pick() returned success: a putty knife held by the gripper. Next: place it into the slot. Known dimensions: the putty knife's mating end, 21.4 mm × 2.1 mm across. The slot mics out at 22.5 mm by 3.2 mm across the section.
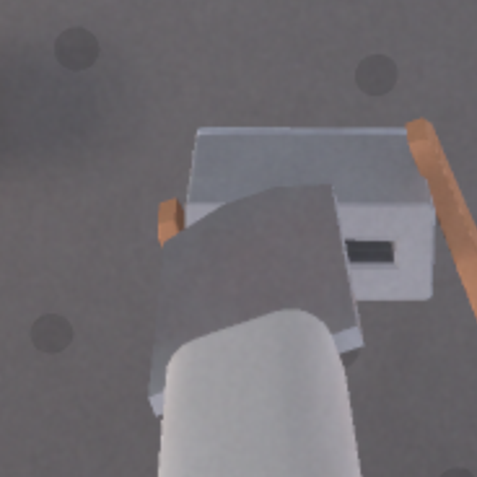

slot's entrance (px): (309, 253)
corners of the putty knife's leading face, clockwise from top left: (221, 205), (274, 186), (277, 194), (224, 212)
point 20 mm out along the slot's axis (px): (313, 310)
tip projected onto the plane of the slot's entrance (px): (250, 176)

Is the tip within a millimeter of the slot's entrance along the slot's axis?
no
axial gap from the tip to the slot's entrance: 9.7 mm
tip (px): (249, 199)

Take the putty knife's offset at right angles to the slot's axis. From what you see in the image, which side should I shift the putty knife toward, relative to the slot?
The right

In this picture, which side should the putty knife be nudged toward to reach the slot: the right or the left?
It should be nudged toward the right.
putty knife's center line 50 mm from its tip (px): (255, 361)

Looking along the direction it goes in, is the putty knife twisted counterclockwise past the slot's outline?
Yes.

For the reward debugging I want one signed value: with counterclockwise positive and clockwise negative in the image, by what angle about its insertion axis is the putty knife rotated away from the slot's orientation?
19.8°

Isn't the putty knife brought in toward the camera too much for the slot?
Yes

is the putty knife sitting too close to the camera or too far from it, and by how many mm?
too close to the camera, 10.8 mm

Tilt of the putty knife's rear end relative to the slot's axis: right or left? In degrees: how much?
right, 1.4 degrees

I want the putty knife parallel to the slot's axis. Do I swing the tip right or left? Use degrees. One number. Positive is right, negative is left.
1.4
